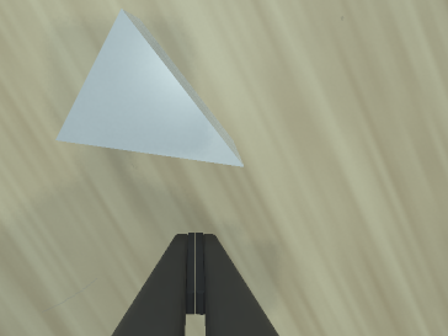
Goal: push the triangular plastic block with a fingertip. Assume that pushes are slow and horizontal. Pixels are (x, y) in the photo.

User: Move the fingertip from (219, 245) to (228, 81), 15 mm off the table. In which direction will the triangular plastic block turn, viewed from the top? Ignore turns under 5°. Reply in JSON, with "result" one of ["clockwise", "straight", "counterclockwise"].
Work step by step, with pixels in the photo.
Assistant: In the photo, it goes mostly up.
The center of mass is at (148, 100).
The push's line passes right of the center of mass.
Pushing up, right of the center of mass, turns it counterclockwise.
Answer: {"result": "counterclockwise"}
